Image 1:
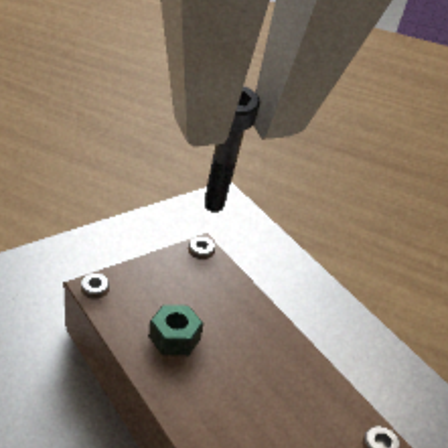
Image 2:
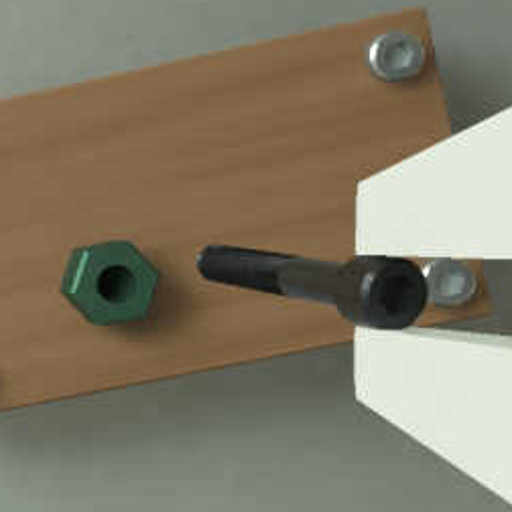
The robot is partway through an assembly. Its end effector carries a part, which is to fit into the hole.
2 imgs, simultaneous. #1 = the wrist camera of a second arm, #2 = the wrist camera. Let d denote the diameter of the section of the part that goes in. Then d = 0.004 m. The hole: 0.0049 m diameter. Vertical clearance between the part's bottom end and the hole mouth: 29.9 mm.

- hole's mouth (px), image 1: x=176, y=321
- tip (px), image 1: x=214, y=204
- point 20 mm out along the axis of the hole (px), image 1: x=186, y=249
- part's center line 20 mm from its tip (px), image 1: x=234, y=120
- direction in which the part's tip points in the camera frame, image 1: [-0.05, 0.52, 0.85]
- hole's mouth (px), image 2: x=116, y=284
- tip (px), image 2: x=214, y=262
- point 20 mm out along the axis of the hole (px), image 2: x=175, y=295
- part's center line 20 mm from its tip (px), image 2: x=359, y=288
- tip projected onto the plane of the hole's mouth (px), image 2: x=118, y=252
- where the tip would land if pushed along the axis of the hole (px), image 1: x=195, y=318
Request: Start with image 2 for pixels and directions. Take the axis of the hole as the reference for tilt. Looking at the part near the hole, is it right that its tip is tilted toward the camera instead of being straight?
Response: Yes
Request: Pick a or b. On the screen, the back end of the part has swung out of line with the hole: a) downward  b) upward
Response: a
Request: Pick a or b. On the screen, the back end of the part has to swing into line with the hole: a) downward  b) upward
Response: b
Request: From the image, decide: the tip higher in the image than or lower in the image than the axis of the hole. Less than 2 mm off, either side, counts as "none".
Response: higher
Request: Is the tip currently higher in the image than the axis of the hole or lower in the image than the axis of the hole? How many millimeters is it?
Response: higher, 4.0 mm
